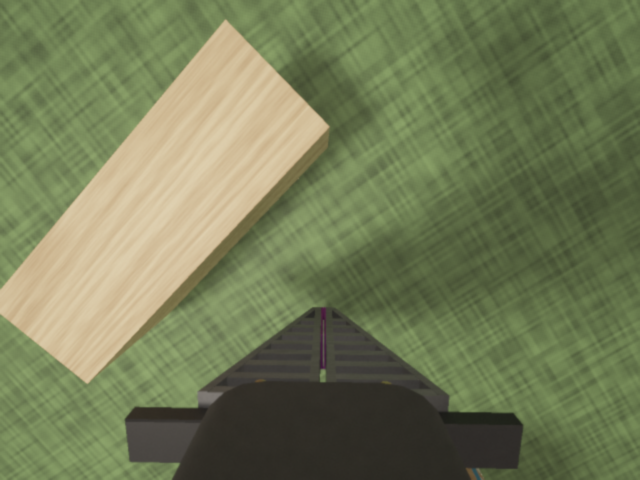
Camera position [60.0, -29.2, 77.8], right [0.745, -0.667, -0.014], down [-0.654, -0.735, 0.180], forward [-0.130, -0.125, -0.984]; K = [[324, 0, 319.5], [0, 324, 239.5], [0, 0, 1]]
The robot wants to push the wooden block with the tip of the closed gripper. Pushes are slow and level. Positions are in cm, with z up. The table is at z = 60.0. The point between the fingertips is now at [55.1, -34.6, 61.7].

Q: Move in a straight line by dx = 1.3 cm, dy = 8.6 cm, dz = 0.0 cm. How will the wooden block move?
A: It slides, and turns counterclockwise by about 20° (seen from above).

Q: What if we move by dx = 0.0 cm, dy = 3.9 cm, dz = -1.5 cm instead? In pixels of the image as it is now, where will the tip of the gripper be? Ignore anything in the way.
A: [276, 260]
